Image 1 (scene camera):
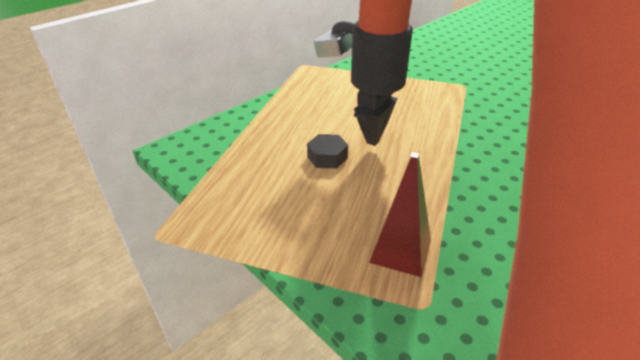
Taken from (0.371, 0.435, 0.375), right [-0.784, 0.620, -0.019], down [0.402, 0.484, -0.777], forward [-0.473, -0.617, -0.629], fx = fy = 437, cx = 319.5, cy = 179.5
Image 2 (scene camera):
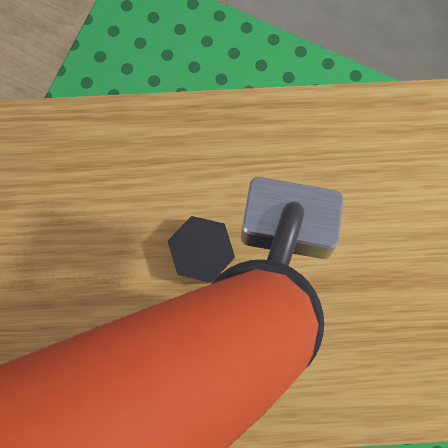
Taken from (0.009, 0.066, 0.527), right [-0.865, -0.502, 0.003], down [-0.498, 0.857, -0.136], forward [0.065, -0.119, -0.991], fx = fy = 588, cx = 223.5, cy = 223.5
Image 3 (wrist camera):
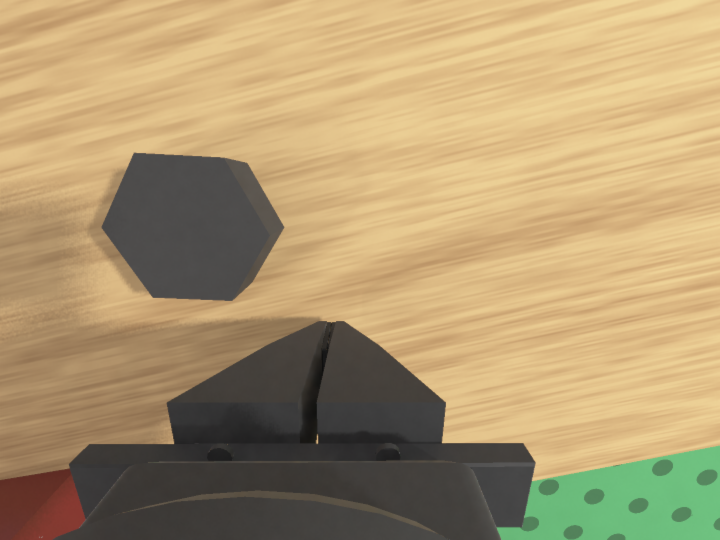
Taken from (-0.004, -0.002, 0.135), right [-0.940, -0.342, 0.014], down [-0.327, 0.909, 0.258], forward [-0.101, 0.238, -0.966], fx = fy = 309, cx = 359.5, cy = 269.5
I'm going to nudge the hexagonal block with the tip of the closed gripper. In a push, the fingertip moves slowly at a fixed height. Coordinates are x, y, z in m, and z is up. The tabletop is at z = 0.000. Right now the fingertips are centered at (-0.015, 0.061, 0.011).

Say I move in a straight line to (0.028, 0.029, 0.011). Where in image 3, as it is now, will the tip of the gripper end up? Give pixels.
(254, 234)

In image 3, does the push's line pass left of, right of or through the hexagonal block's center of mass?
Right of it

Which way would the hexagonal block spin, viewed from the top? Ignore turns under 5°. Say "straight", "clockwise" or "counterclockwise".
counterclockwise

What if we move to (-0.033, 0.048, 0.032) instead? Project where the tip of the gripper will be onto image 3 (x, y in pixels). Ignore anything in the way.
(385, 346)

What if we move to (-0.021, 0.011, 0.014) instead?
(386, 234)
